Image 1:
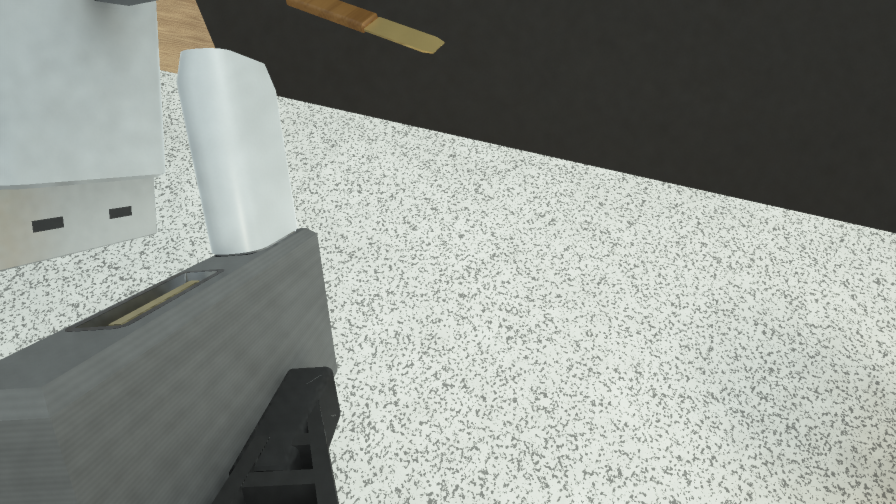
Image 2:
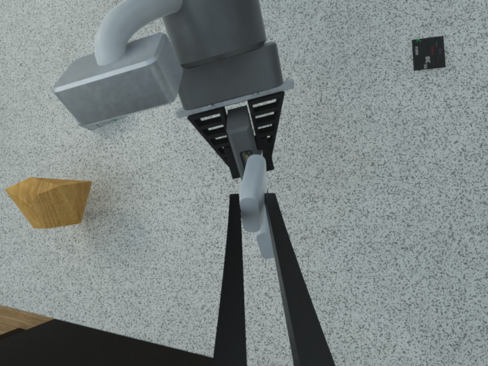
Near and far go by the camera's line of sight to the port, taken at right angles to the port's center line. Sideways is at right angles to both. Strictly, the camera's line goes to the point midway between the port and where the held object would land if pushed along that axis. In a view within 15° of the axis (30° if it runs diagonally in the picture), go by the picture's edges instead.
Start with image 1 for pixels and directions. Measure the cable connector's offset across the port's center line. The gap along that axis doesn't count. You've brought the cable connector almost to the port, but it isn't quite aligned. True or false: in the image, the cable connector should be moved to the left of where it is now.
False

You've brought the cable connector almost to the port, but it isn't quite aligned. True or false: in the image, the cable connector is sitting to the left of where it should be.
True

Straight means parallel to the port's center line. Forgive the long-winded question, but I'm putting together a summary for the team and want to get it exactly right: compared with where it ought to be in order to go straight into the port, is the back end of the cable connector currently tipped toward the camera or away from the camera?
Toward

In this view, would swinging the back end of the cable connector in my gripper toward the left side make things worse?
No
